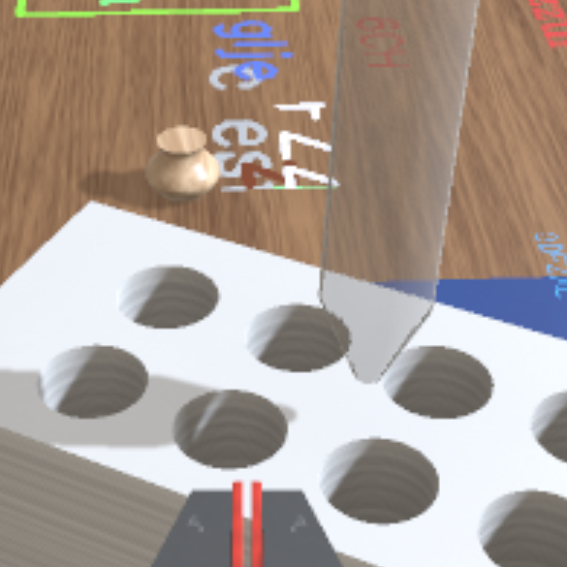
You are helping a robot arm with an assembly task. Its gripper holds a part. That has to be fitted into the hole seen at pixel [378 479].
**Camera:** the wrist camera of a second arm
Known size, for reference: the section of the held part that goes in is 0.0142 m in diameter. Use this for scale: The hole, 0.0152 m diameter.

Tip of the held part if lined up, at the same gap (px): [382, 435]
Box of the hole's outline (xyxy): [318, 438, 439, 524]
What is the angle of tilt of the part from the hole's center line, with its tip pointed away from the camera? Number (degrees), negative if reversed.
0
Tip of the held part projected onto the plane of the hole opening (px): [364, 417]
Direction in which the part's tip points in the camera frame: [-0.03, 0.77, 0.64]
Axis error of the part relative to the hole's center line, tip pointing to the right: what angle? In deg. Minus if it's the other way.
-2
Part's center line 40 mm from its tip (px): [398, 102]
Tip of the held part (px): [367, 374]
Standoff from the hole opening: 7.6 mm
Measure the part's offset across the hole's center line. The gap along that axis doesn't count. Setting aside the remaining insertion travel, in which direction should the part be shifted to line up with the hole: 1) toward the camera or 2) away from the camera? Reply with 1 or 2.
1
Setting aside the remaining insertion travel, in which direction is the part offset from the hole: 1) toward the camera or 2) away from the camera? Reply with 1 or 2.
2
